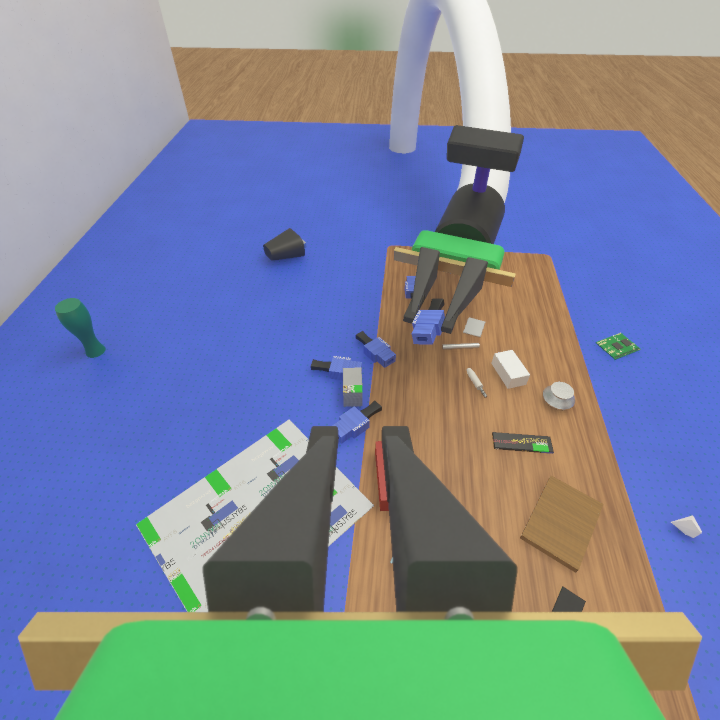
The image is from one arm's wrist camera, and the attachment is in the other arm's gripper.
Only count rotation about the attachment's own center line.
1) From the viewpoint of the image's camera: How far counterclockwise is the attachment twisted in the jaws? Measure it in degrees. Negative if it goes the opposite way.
+16.3

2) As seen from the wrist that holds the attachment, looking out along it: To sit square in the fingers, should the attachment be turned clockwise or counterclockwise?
Counterclockwise
